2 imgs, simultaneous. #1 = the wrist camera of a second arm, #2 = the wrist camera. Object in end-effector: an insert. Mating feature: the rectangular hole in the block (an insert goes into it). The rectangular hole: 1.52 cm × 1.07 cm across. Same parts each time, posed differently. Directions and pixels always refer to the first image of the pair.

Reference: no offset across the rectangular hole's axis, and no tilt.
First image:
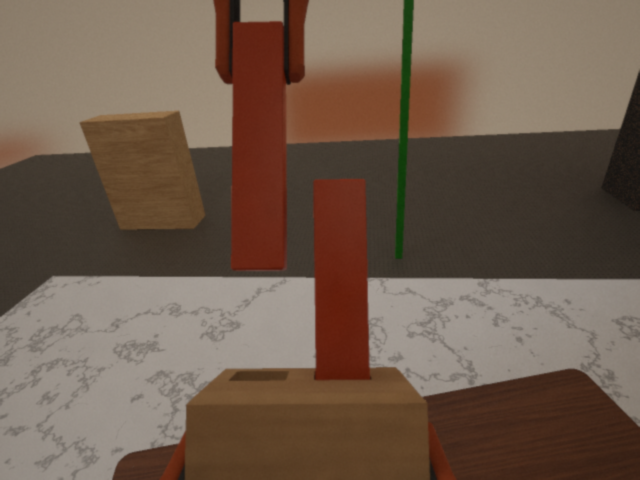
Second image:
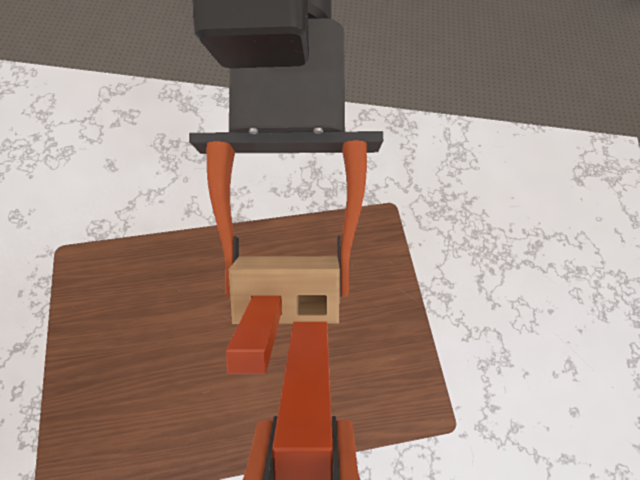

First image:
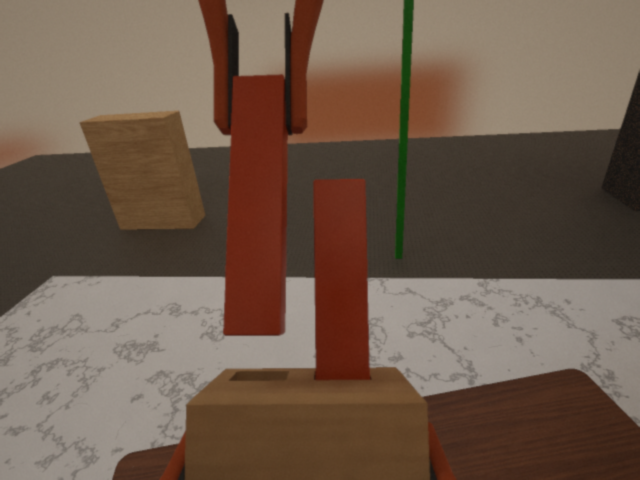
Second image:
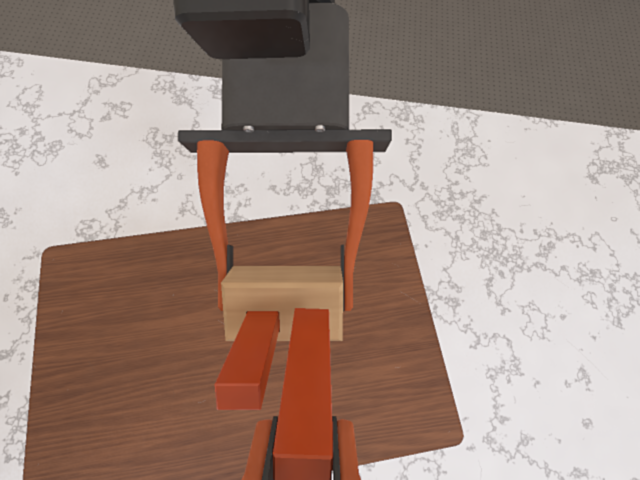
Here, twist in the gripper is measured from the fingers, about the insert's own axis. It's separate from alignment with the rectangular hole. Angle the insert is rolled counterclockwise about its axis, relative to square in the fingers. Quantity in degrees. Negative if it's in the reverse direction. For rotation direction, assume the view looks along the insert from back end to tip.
-2.3
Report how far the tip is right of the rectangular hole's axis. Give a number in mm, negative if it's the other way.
-1
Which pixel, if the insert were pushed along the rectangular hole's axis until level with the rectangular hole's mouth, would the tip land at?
x=255, y=383
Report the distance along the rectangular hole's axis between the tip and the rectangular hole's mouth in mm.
12 mm

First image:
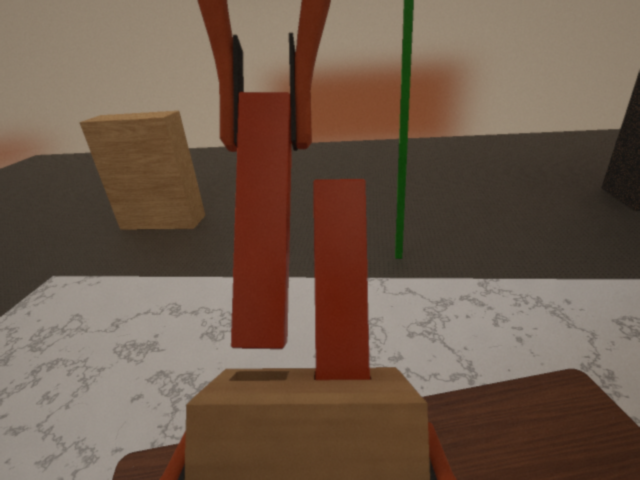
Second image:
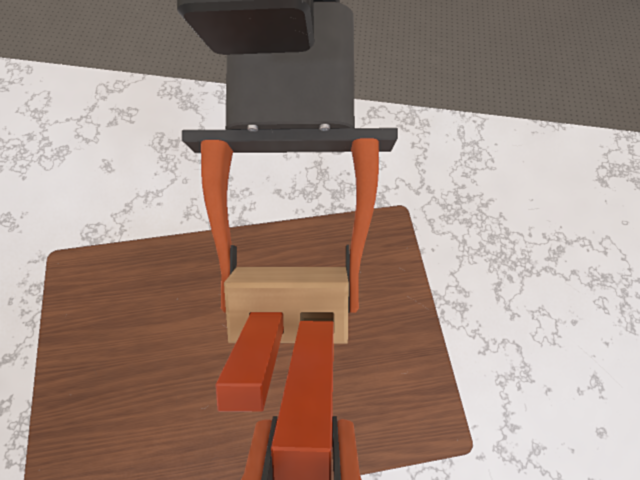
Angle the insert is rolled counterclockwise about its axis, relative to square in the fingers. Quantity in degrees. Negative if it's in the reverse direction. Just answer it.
0.0
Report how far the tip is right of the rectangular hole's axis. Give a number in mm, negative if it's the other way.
0
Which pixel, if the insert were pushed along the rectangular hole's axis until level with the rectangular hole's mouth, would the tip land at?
x=260, y=375
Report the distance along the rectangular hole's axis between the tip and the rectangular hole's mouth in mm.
8 mm

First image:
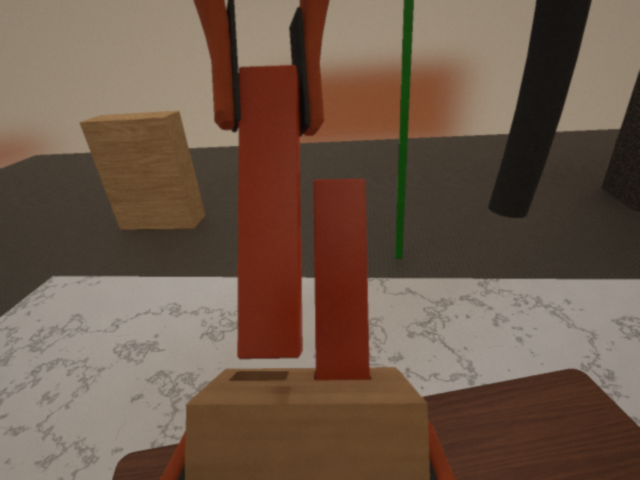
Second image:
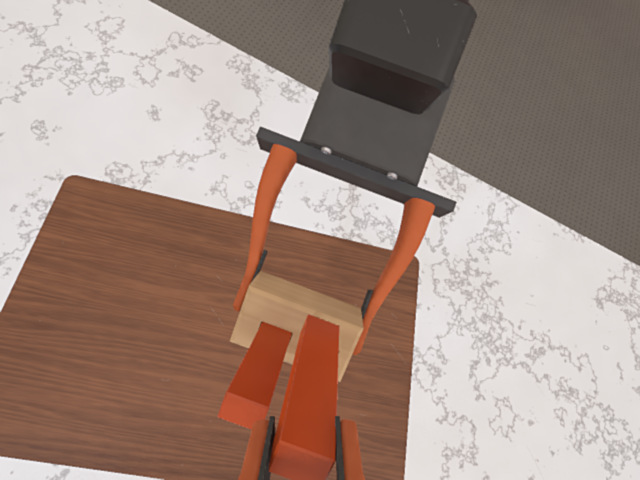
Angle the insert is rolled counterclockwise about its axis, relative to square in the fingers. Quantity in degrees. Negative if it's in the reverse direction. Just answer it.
-21.0
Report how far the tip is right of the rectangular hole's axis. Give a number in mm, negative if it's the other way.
3
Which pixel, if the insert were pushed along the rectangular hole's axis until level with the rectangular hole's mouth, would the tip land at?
x=271, y=391
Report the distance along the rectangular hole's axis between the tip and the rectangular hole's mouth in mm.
8 mm

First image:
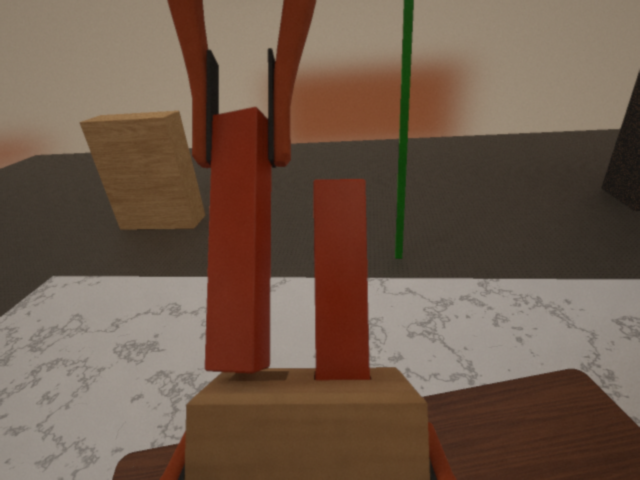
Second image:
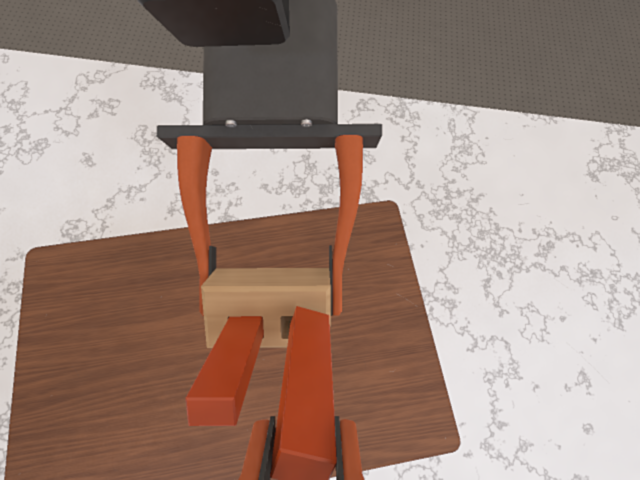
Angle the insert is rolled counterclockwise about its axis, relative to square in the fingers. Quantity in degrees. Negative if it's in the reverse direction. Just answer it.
-17.6
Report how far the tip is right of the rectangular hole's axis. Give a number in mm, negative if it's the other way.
-6
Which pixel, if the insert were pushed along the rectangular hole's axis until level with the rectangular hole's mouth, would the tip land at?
x=237, y=380
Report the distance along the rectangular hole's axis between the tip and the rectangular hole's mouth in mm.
3 mm
